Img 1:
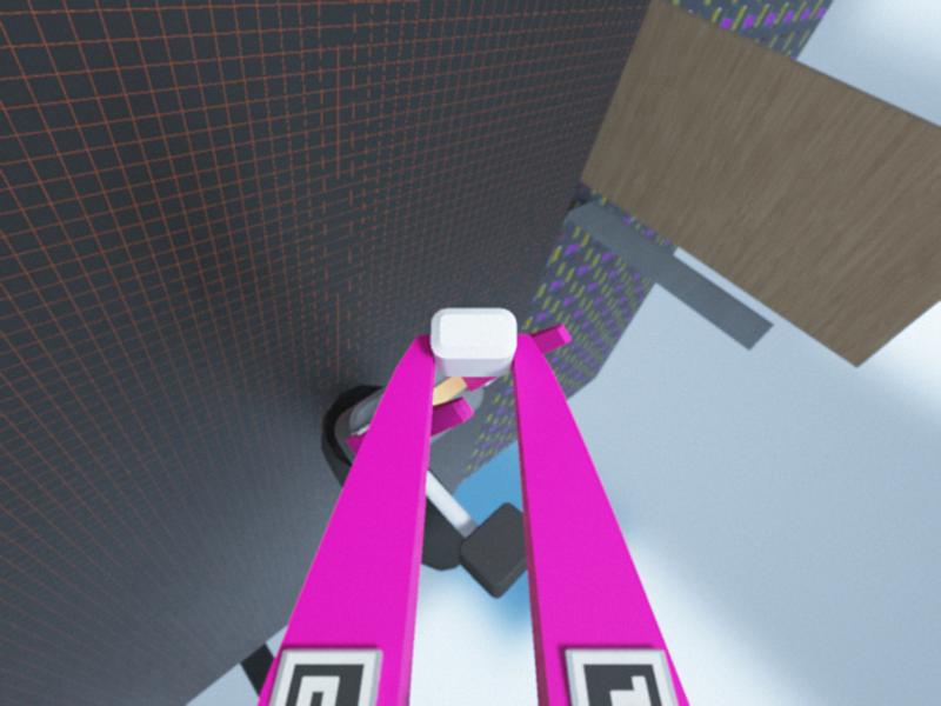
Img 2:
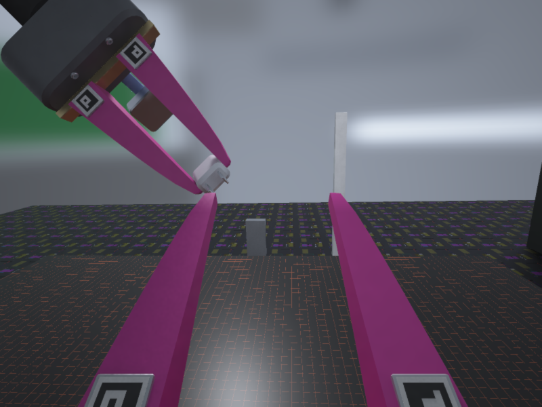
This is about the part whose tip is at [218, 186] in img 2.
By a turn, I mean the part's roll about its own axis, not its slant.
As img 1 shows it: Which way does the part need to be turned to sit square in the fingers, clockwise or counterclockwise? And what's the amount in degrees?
0 degrees
